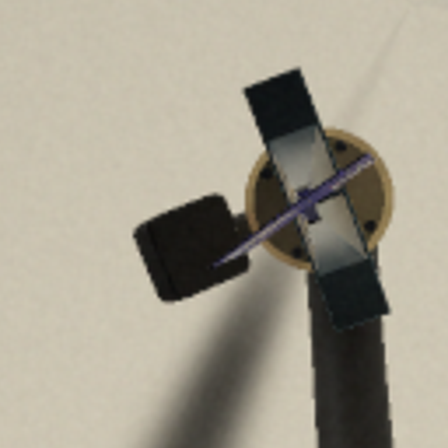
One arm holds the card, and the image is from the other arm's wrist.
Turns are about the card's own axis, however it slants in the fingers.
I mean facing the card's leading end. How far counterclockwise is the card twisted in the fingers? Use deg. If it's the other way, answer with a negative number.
16

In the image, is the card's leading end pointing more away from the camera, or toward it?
toward

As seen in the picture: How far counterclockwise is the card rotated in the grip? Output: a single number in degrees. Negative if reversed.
16
